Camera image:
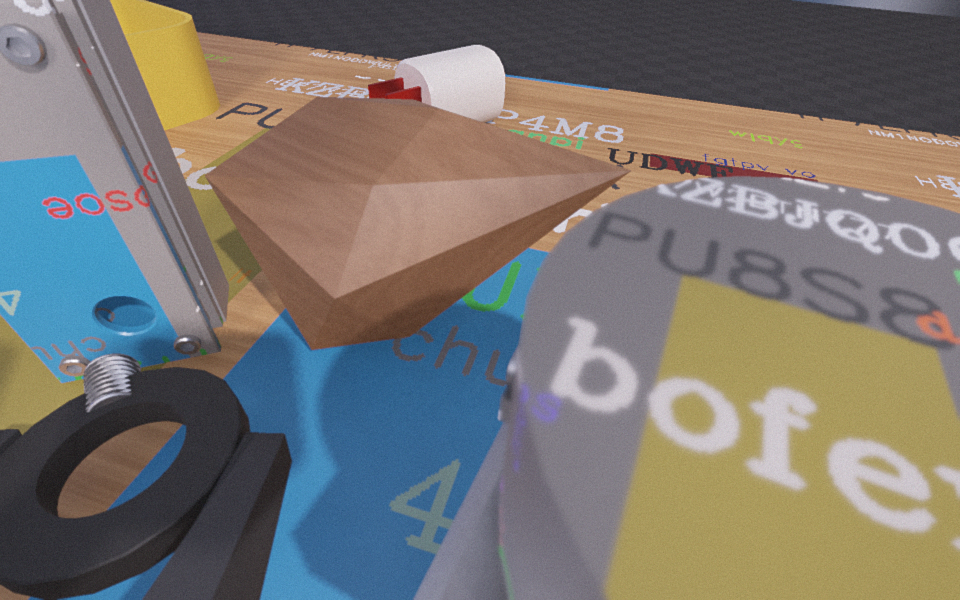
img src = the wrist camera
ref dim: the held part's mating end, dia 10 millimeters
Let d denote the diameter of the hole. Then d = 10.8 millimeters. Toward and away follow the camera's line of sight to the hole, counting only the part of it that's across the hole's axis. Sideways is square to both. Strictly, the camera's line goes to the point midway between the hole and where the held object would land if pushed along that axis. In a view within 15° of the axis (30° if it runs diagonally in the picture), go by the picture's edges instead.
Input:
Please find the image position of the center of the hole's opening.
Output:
[125, 316]

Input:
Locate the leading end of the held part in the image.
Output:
[112, 371]

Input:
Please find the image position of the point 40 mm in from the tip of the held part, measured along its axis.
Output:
[130, 522]

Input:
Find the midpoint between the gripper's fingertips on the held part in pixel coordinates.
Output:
[139, 440]

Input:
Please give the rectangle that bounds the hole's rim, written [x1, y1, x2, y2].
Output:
[94, 297, 155, 333]

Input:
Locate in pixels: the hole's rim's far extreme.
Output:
[120, 333]

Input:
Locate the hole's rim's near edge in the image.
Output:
[130, 298]

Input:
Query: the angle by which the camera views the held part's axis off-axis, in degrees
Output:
37.0°

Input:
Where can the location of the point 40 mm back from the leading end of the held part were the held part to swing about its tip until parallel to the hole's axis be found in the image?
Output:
[57, 566]

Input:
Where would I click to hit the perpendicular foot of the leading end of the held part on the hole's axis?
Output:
[117, 344]

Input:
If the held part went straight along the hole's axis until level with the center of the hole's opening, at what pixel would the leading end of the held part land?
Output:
[121, 342]

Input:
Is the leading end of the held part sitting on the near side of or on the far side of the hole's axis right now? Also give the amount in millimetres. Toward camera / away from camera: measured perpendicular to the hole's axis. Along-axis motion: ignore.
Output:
Far side, 8 mm

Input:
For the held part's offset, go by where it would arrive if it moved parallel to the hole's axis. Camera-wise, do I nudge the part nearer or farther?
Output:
nearer

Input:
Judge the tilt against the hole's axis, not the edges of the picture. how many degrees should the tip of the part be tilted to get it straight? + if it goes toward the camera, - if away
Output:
+13.3°

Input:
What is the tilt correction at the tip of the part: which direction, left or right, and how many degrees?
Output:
Right, 10.9°

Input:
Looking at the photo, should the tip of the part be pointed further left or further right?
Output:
It should be pointed further right.
